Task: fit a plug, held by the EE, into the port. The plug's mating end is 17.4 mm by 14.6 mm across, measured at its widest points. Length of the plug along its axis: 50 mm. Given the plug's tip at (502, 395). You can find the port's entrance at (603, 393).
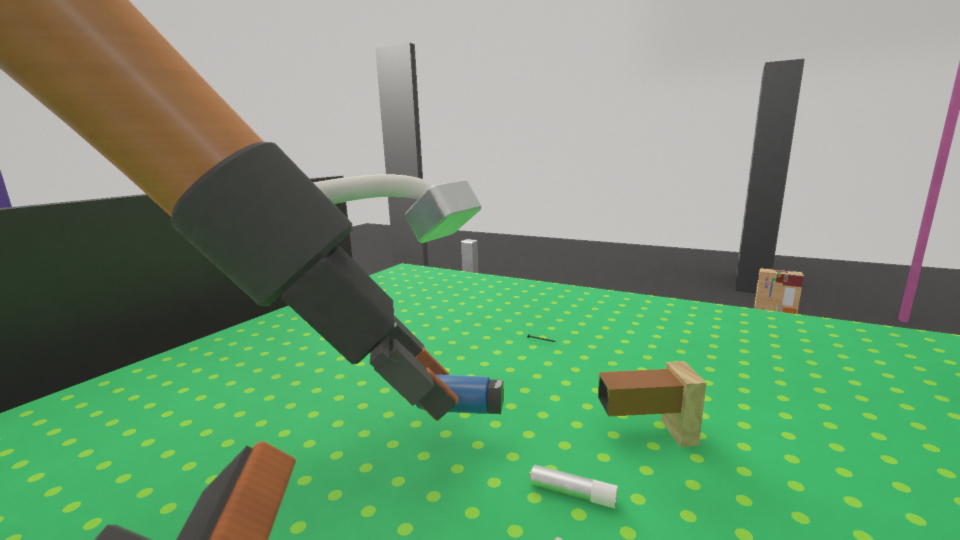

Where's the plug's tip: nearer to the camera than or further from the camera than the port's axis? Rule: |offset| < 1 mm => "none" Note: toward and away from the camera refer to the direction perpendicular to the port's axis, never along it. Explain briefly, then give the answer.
Tip at (502, 395), port at (603, 393)
Gap along the axis ≈ 61.8 mm
Pushed straight in, it lands at (606, 390)
Its miss has a component of 3.5 px nearer to the camera
Scale that way ≈ 0.48 px/mm
Offset = 3.5 / 0.48 = 7.3 mm
Answer: Nearer

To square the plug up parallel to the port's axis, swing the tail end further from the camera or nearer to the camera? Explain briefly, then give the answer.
If it were straight, the plug would be seen about 86° from end-on
It's seen about 95° from end-on
Its tail end leans 95 - 86 = 9° further from the camera, so its tip points nearer to the camera
Answer: Nearer

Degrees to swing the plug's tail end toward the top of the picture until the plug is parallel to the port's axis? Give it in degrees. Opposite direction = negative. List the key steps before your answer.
Tip at (502, 395)
20 mm back along its center line: (468, 394)
If it were straight, that would be at (468, 397)
The difference has a component of 3.2 px toward the top of the picture
At about 1.76 px/mm, that's 3.2 / 1.76 = 1.8 mm
Its tail end leans asin(1.8 / 20) = 5° that way, so its tip points toward the bottom of the picture
Answer: -5

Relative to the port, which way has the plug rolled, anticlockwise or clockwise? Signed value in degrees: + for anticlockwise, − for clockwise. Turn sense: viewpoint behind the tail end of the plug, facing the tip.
6

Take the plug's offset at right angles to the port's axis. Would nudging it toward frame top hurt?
Yes

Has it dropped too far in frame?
No
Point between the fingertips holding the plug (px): (443, 395)
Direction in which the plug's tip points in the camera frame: [0.99, 0.00, -0.15]
